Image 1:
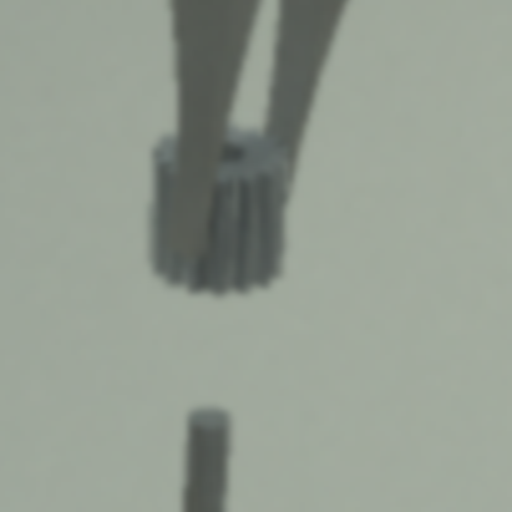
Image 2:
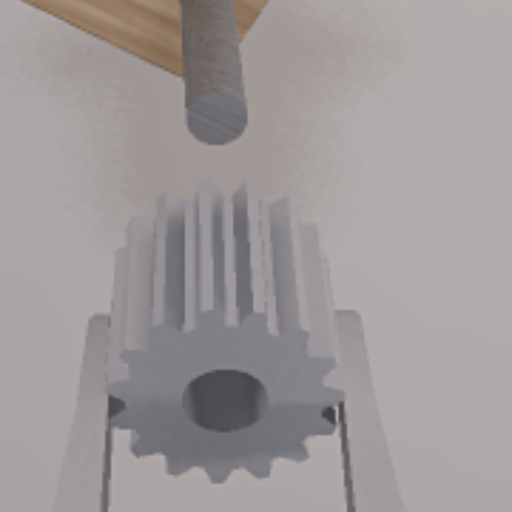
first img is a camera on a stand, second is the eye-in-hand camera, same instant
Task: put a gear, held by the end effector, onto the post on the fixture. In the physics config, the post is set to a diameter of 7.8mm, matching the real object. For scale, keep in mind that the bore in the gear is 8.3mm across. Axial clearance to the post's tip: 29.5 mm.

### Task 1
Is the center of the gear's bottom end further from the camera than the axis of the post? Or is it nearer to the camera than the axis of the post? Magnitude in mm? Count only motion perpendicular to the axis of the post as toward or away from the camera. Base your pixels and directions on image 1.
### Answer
0.9 mm nearer
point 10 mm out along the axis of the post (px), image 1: (212, 366)
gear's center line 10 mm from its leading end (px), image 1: (219, 211)
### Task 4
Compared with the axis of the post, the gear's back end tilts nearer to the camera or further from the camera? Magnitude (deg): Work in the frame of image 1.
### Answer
2° nearer
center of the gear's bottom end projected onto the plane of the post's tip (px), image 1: (207, 420)
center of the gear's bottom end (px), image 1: (217, 265)
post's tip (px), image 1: (209, 417)
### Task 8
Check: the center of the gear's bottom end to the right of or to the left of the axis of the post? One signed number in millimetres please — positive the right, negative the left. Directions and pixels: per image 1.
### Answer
-0.3
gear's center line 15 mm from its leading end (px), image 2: (223, 360)
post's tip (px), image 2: (217, 119)
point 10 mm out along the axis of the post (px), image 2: (221, 163)
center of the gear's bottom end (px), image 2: (221, 266)
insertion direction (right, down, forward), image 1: [-0.05, 0.80, 0.60]
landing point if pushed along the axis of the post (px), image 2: (209, 121)
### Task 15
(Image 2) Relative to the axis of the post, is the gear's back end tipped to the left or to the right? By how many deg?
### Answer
2° left
